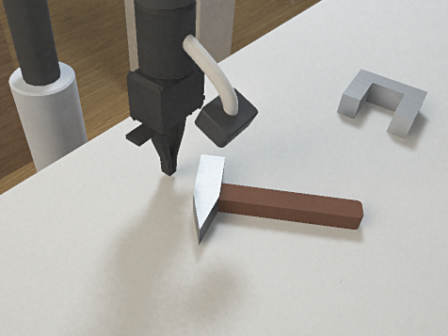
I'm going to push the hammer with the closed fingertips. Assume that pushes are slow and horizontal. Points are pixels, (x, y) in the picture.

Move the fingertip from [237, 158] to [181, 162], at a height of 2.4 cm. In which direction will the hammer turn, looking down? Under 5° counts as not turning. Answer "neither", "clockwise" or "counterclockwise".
counterclockwise
